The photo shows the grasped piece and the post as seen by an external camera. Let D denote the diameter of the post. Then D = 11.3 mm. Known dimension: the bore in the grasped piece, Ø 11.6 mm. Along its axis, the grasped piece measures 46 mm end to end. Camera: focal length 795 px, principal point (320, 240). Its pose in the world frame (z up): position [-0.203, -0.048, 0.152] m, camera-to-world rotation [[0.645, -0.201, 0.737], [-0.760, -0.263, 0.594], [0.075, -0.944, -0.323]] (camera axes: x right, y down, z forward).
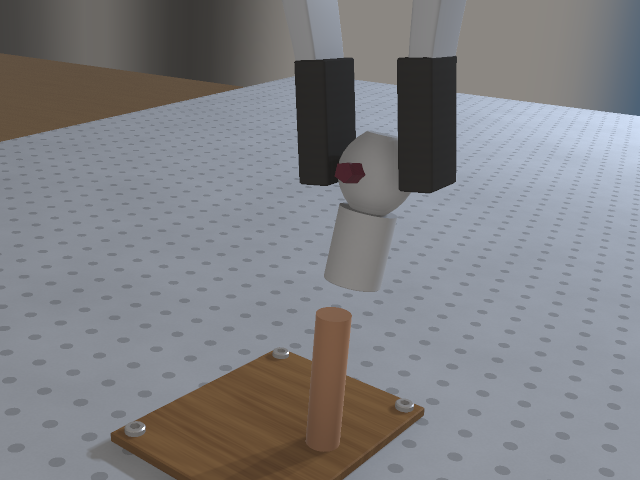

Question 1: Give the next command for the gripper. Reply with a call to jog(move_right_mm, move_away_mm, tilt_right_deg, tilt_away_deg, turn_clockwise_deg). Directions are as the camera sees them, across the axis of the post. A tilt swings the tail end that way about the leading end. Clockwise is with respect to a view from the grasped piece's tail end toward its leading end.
jog(-4.7, 2.3, -7, -7, 0)
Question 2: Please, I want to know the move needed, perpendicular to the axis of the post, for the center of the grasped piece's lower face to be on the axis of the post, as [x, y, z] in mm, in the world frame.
[-1.0, 5.1, 0.0]
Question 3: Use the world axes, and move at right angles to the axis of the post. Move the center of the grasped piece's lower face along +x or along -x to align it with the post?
-x
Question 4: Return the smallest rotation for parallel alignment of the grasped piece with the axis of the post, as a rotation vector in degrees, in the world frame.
[-1, -10, 0]
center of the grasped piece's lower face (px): (352, 282)
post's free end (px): (333, 314)
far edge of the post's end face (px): (334, 307)
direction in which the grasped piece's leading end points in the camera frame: [-0.21, 0.96, 0.20]
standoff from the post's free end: 12.0 mm
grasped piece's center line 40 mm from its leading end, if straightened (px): (364, 154)
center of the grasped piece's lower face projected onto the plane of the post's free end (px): (348, 318)
